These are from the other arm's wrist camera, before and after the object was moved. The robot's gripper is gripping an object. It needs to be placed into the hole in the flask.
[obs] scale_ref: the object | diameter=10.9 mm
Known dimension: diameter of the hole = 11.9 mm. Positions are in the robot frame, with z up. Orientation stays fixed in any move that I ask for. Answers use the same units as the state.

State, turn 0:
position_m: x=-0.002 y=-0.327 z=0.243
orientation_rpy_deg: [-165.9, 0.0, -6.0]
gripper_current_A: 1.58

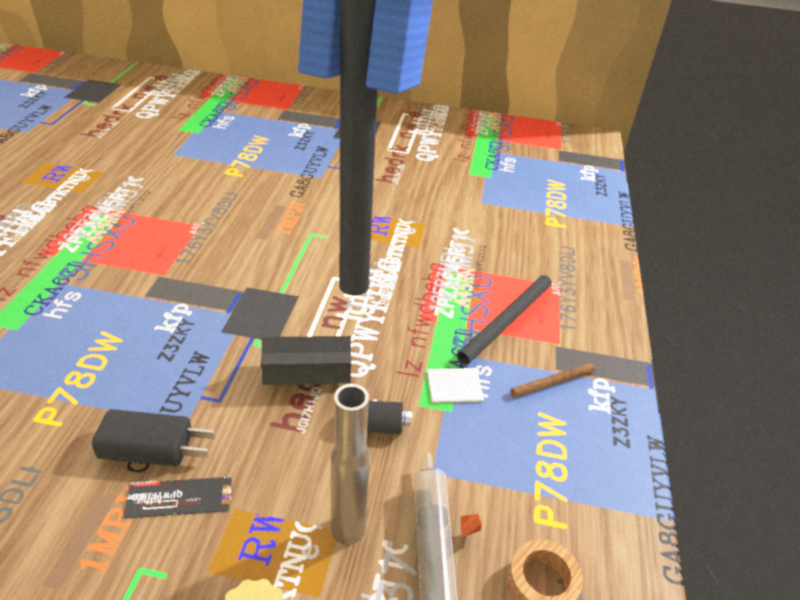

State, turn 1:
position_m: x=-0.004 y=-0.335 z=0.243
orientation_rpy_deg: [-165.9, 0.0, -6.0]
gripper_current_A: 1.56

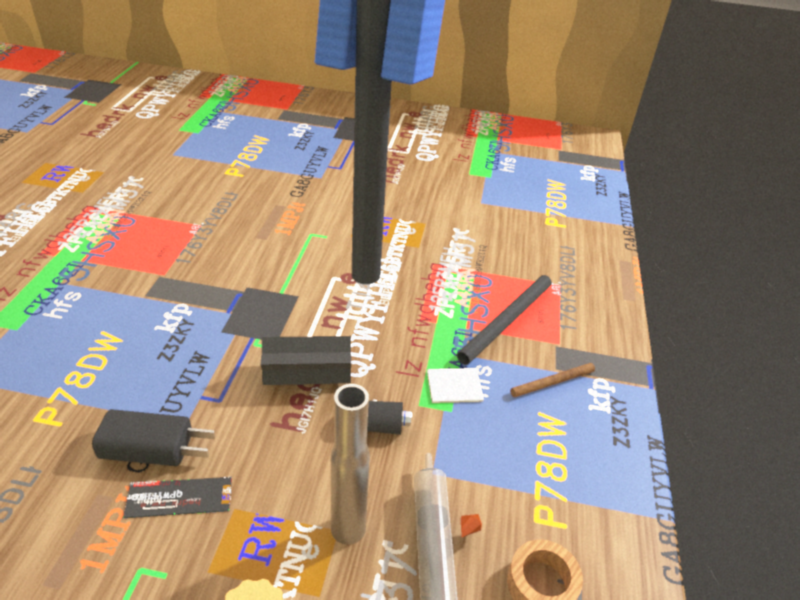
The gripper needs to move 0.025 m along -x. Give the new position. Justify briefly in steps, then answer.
Now at x=-0.004 y=-0.335 z=0.243
Move by x=-0.025 y=0.000 z=0.000
x: -0.004 - 0.025 = -0.029
y: -0.335 + 0.000 = -0.335
z: 0.243 + 0.000 = 0.243
=> x=-0.029 y=-0.335 z=0.243
